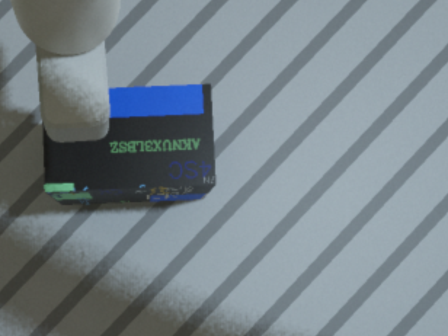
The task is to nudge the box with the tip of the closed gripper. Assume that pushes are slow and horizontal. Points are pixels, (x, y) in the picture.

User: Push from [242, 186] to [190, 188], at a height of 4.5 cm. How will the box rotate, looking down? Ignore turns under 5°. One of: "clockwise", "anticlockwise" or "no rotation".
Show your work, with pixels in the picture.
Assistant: In the picture, it goes mostly left.
The center of mass is at [129, 150].
The push's line passes below the center of mass.
Pushing left, below the center of mass, turns it clockwise.
Answer: clockwise
